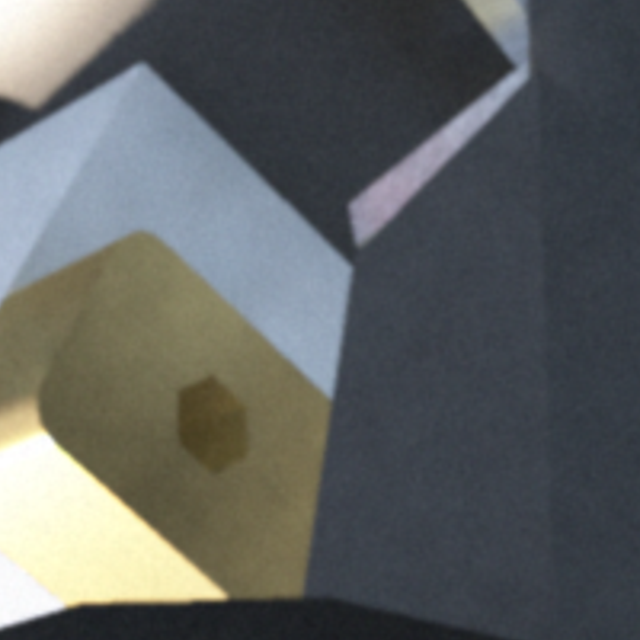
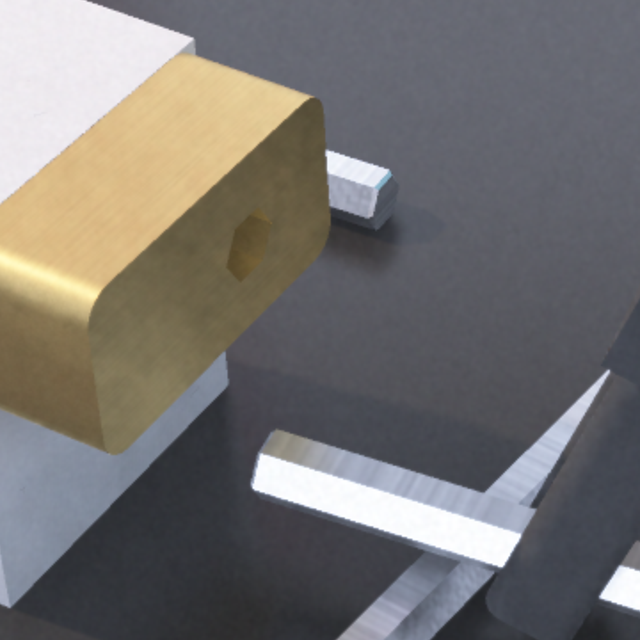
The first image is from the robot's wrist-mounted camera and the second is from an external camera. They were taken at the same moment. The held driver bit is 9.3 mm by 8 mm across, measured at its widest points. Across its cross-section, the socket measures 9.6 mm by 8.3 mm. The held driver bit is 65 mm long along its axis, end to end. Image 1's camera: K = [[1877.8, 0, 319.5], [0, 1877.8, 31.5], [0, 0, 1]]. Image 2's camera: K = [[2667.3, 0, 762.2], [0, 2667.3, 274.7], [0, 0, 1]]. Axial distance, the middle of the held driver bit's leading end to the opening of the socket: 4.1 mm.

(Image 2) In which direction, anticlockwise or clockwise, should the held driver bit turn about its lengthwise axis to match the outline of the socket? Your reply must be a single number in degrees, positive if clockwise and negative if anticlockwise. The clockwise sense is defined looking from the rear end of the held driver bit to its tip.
0
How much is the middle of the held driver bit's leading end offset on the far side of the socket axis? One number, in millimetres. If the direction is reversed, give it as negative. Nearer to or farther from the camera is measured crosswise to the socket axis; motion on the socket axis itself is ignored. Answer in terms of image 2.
17
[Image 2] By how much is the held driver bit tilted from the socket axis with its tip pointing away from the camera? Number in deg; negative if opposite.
-10
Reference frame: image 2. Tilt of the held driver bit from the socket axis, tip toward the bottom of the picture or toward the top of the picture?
down
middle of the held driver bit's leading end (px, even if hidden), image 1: [380, 234]
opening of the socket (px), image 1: [213, 424]
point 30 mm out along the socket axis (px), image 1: [448, 334]
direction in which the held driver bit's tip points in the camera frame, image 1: [-0.58, 0.53, 0.61]
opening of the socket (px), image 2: [249, 244]
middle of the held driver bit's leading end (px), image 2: [264, 462]
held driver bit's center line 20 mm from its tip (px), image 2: [414, 509]
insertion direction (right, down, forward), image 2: [-0.90, -0.32, 0.30]
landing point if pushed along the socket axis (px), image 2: [236, 451]
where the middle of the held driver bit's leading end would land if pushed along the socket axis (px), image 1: [352, 246]
